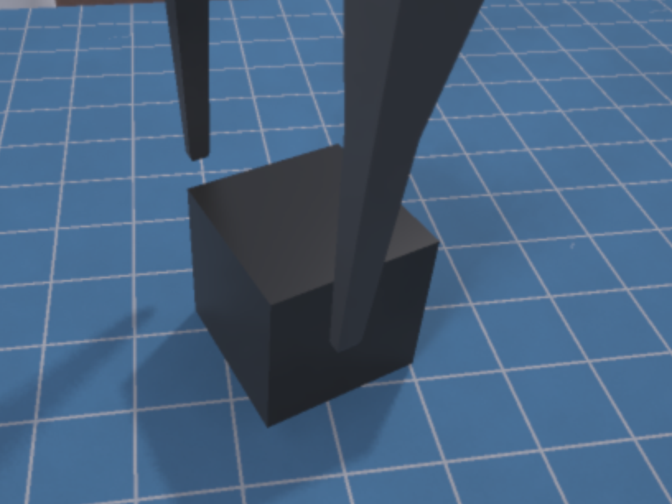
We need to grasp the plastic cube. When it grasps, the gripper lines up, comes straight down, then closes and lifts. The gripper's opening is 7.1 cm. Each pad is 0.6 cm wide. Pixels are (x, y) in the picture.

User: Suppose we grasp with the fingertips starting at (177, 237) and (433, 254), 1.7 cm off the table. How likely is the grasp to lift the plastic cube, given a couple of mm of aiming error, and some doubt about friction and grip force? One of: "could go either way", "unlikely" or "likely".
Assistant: unlikely
